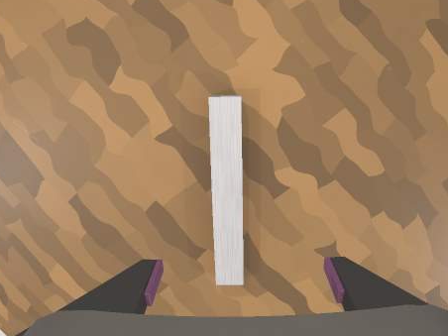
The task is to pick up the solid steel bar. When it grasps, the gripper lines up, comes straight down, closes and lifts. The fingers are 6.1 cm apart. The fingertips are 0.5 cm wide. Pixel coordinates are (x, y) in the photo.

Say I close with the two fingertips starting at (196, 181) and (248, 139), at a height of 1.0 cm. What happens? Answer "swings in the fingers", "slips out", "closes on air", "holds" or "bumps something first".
swings in the fingers
